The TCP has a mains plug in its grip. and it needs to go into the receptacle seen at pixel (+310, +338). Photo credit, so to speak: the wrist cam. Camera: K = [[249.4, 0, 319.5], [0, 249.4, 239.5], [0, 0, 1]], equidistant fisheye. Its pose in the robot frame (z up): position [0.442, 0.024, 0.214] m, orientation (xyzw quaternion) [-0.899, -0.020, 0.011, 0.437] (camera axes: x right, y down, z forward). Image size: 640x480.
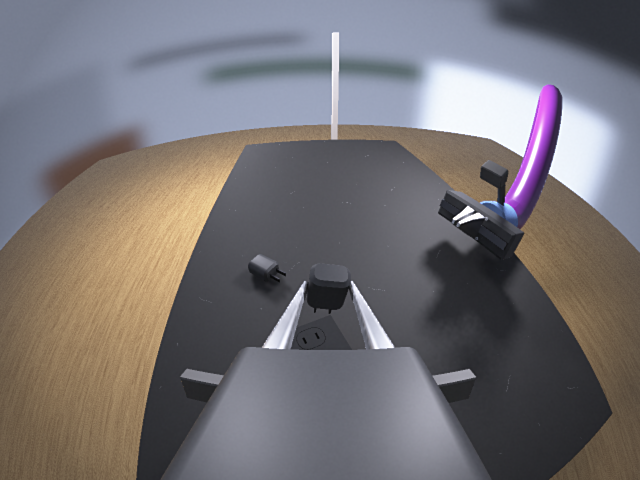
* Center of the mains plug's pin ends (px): x=322, y=310
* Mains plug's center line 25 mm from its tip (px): x=326, y=294
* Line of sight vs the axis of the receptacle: 29°
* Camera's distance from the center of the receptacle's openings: 23.7 cm
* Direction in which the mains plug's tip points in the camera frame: [-0.12, 0.74, 0.67]
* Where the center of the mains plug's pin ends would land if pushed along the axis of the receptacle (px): x=322, y=328
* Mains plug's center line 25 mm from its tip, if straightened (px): x=322, y=292
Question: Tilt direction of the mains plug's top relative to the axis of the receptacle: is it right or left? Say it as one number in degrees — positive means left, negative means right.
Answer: -7
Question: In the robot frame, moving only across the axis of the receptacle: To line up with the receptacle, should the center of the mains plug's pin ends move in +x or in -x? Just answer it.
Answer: -x
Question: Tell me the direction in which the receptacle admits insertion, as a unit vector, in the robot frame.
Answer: [0.00, 0.00, -1.00]
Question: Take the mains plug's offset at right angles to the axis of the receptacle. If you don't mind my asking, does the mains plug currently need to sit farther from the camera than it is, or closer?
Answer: closer
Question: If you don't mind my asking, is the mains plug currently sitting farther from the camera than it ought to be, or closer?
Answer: farther
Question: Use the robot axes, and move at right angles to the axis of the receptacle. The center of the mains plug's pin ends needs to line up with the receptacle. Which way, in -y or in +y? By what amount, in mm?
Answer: 11.0 mm -y
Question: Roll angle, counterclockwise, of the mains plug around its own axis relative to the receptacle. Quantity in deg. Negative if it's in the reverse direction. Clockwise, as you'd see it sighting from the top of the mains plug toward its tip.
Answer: -26
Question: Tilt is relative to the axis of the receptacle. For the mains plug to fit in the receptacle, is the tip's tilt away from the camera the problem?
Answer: Yes
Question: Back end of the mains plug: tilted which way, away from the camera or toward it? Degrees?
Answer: Toward the camera, 4°
